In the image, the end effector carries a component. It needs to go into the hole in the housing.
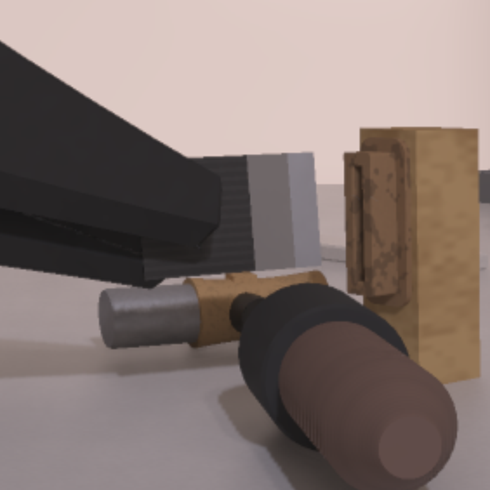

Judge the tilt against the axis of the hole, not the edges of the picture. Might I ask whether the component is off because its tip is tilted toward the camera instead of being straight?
Yes

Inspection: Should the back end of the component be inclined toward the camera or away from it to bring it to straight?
The back end should be inclined 18° toward the camera.

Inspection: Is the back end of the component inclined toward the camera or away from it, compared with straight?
The back end is inclined 18° away from the camera.

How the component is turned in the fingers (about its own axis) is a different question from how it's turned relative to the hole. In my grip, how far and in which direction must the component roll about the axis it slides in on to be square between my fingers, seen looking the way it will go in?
31° counterclockwise

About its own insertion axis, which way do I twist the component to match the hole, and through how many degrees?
Clockwise, through 3 degrees.

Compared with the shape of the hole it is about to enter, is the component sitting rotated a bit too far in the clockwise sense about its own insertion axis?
No

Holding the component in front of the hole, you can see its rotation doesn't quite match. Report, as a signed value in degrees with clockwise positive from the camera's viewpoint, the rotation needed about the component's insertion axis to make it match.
+3 degrees

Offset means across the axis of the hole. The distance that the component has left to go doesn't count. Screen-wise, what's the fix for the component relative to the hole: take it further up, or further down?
Take it further down on the screen.

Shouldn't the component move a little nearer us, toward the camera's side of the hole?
Yes

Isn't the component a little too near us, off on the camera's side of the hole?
No

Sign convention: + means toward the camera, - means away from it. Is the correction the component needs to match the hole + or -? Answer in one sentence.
The correction is +.
